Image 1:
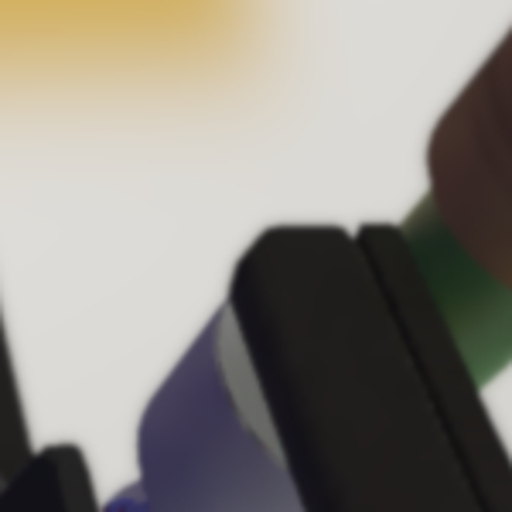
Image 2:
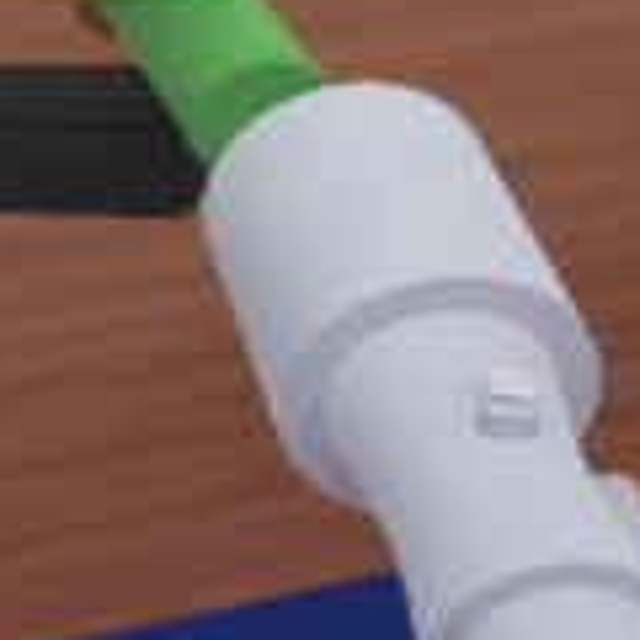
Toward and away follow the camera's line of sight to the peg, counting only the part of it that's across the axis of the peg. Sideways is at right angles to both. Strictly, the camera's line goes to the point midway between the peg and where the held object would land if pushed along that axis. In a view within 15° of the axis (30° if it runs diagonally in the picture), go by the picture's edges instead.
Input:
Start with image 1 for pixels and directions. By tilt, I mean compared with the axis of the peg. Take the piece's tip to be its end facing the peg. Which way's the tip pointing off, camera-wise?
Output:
Away from the camera.
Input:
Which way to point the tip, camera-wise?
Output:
Toward the camera.
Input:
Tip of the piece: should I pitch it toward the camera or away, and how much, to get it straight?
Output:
Toward, 7°
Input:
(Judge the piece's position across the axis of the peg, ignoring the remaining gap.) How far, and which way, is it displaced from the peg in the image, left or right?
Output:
1.6 mm left
